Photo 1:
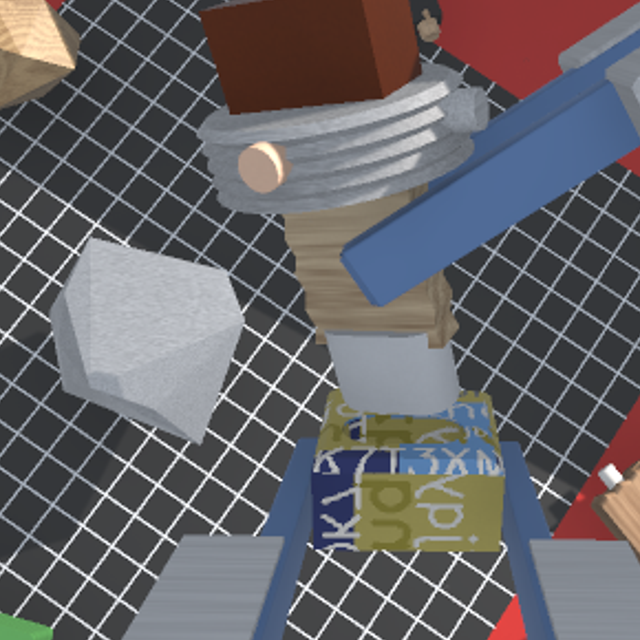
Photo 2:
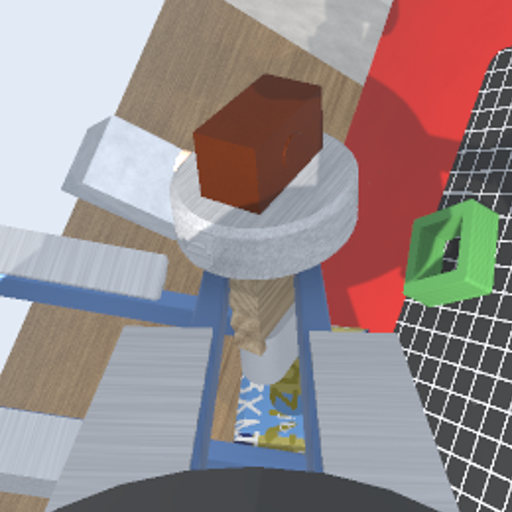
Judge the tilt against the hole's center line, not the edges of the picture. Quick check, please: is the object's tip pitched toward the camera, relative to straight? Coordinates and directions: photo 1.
No

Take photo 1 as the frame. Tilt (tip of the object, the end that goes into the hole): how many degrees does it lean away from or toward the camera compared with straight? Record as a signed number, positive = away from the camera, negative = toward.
6°

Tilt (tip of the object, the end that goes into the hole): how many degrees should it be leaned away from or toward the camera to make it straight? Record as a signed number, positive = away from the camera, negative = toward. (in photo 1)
-6°

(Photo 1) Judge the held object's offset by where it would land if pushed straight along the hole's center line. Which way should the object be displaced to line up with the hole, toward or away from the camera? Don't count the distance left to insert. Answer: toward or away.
away

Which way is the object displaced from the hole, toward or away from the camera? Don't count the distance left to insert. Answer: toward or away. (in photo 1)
toward

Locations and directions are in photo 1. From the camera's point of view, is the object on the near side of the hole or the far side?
The near side.

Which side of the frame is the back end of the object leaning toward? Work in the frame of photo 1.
Left

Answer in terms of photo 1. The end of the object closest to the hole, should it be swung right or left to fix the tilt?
It should be swung left.

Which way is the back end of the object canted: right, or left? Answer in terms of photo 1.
It's canted left.

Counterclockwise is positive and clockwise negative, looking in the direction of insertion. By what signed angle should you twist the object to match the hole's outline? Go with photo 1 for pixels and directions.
+25°

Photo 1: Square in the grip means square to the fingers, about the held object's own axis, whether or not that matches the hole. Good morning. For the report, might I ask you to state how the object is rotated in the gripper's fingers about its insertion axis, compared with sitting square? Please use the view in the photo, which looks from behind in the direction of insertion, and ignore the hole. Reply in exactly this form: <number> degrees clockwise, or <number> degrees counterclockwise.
29 degrees clockwise

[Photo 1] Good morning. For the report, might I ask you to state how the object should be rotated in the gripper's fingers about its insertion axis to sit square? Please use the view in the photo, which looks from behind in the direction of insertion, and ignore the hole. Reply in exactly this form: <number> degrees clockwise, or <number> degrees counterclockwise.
29 degrees counterclockwise
